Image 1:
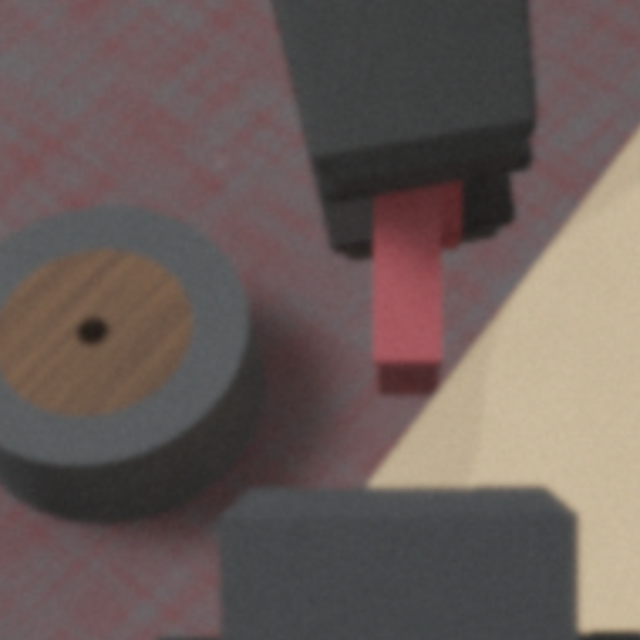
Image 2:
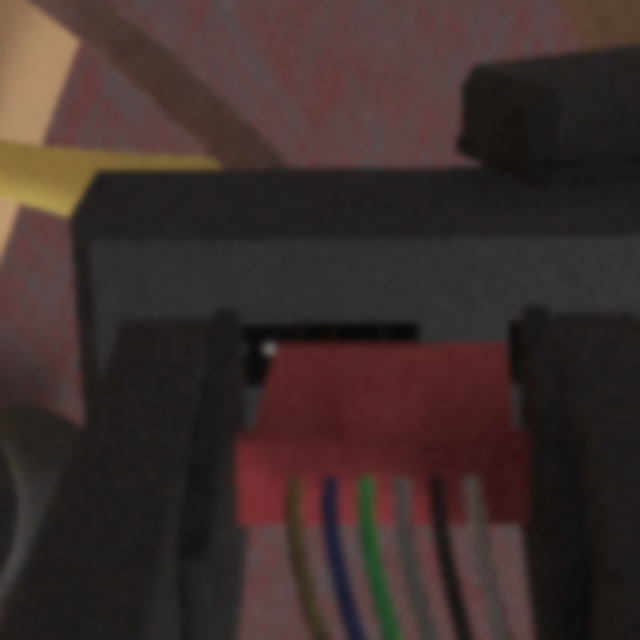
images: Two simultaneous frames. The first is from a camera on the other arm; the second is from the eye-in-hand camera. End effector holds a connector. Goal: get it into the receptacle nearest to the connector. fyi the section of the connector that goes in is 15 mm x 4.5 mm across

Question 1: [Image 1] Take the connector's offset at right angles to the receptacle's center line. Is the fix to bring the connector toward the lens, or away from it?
Away from the lens, 5.7 mm.
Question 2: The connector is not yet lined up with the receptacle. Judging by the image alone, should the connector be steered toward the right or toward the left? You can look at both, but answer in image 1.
Toward the left
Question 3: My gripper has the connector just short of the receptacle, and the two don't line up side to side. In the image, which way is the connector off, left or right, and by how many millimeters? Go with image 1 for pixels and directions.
Right, 1.5 mm
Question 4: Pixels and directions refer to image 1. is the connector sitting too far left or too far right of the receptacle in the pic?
too far right
